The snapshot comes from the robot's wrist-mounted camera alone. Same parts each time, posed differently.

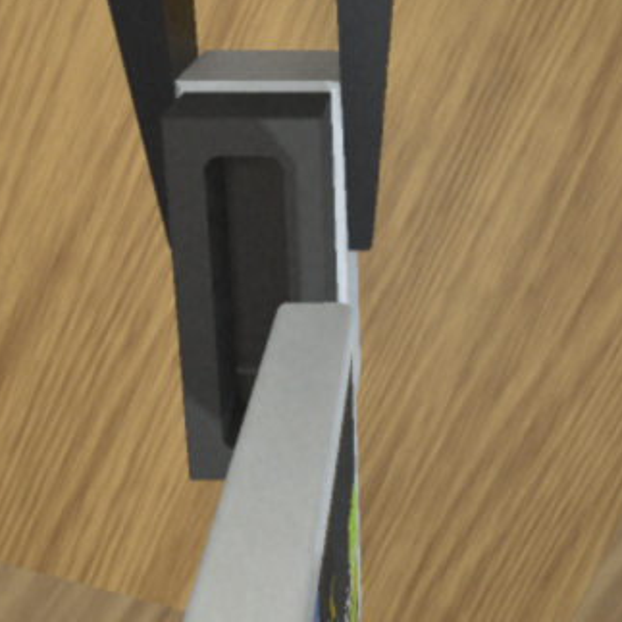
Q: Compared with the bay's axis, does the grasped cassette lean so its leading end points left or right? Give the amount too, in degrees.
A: 0°

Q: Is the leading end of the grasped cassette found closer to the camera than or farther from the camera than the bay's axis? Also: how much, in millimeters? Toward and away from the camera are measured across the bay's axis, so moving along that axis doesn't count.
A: 6.8 mm farther

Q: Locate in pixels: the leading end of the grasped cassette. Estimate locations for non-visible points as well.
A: (321, 461)

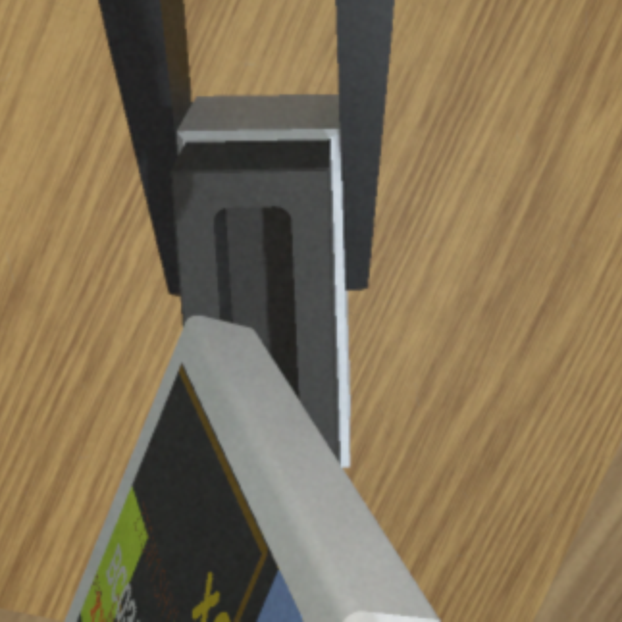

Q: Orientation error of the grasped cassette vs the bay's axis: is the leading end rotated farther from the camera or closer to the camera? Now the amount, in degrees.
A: 6° farther

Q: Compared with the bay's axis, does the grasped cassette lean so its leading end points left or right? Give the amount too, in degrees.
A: 19° left

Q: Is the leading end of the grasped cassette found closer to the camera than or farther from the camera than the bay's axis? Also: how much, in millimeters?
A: 5.6 mm farther

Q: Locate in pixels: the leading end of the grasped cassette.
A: (157, 483)
